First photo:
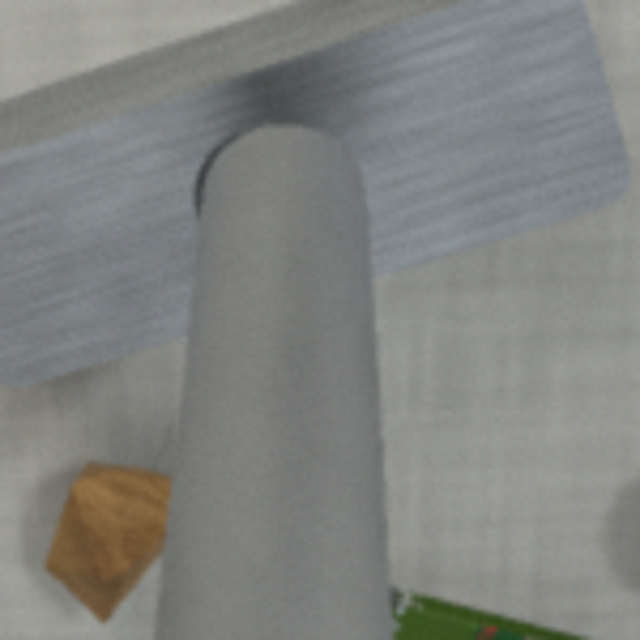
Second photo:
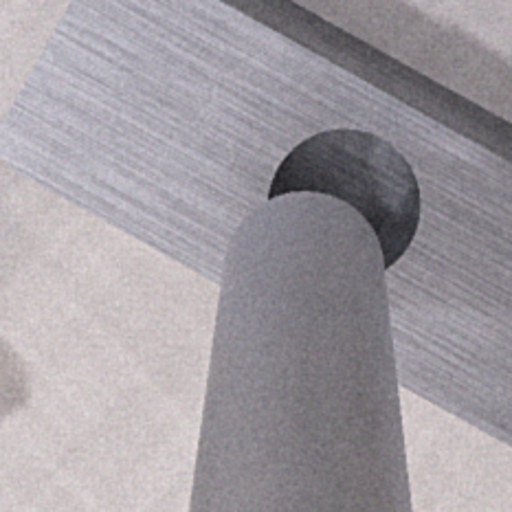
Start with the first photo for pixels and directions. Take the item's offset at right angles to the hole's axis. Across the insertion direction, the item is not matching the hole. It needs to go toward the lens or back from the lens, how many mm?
Back from the lens, 5.7 mm.

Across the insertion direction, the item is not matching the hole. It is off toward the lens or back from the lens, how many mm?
Toward the lens, 5.7 mm.

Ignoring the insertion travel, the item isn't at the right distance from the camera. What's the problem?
It's too close to the camera.

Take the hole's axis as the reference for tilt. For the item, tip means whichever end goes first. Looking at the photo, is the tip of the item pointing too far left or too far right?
It's pointing too far right.

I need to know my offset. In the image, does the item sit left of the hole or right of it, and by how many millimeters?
Right of it, 1.3 mm

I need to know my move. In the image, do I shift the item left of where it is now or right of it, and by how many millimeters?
Left of it, 1.3 mm
